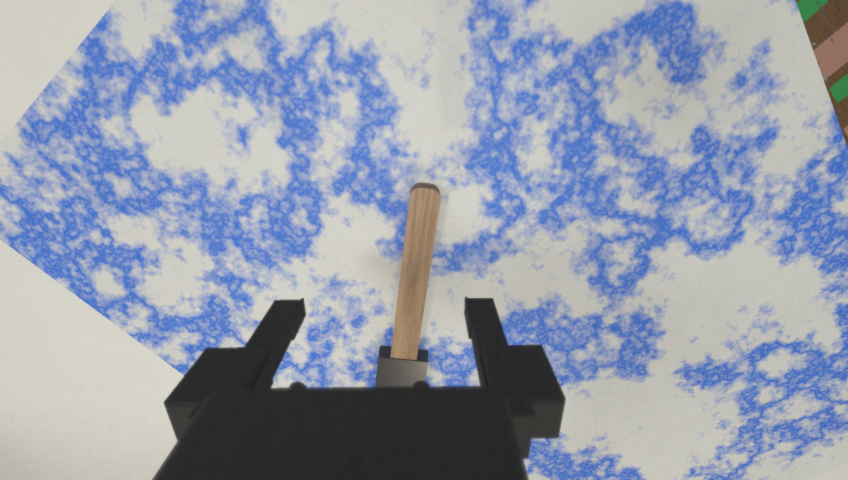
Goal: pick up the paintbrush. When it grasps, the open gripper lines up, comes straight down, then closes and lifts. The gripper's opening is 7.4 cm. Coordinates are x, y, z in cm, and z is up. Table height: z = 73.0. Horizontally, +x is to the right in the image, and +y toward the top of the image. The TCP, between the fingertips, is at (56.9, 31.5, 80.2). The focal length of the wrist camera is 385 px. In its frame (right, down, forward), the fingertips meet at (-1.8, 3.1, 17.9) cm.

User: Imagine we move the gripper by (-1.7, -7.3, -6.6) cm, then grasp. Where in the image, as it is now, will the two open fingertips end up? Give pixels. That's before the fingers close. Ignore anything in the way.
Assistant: (319, 343) and (426, 342)

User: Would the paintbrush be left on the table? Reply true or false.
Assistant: false
